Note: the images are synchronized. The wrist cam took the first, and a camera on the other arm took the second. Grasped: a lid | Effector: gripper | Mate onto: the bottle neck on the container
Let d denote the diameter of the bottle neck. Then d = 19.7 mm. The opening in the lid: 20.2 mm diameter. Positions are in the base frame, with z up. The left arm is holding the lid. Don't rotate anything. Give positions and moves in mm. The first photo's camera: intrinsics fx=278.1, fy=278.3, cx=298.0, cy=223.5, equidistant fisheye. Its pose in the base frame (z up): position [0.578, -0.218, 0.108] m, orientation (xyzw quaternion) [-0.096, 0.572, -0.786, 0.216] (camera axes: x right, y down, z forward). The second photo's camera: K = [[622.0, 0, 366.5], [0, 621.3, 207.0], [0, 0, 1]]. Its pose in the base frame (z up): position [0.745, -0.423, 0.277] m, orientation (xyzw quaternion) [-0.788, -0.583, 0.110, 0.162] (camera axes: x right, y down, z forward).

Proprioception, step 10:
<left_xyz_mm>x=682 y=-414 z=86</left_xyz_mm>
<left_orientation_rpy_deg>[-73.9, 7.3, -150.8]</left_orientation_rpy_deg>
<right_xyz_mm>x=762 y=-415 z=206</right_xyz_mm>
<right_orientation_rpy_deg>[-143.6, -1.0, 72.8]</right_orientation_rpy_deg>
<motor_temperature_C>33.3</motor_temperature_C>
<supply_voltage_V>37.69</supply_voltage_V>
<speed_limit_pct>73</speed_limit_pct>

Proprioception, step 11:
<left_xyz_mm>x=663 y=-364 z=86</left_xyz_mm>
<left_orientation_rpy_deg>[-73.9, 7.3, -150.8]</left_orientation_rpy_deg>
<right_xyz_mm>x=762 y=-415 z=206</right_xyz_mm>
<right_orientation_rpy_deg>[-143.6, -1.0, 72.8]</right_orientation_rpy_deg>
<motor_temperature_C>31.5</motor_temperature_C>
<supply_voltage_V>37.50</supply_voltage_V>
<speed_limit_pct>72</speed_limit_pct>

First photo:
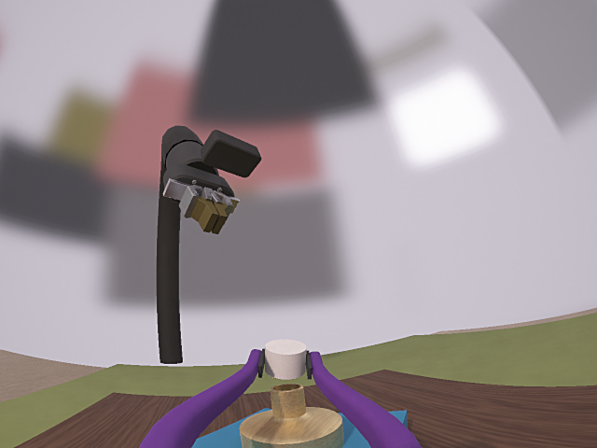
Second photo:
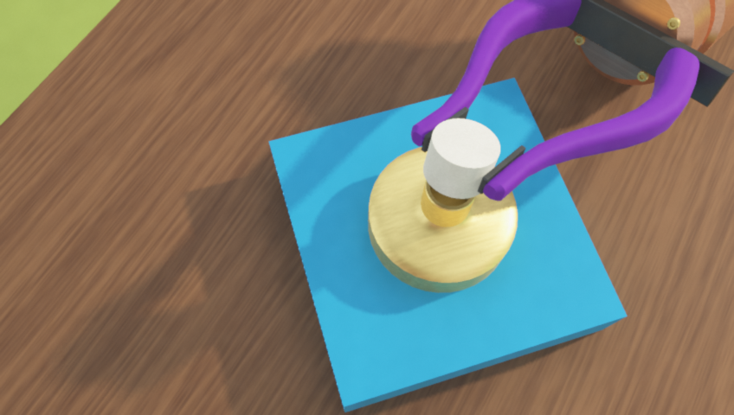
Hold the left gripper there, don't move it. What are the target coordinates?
x=663 y=-364 z=86
